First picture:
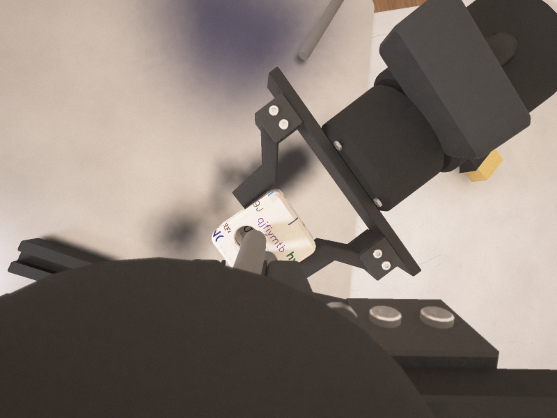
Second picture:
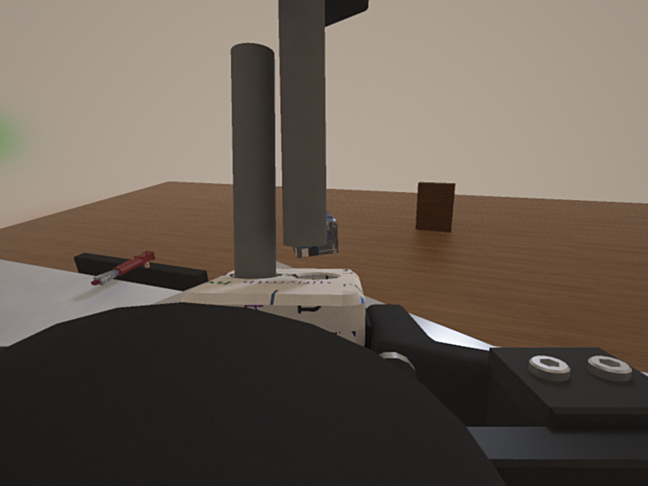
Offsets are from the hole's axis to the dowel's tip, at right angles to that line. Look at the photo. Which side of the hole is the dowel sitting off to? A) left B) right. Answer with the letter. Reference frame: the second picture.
A
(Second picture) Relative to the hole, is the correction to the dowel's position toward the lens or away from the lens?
Away from the lens
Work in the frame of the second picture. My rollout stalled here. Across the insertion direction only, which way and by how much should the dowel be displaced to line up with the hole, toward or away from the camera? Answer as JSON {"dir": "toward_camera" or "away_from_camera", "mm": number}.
{"dir": "away_from_camera", "mm": 4}
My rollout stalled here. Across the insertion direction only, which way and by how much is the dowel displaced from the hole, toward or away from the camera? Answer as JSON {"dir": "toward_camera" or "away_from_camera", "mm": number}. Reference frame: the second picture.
{"dir": "toward_camera", "mm": 4}
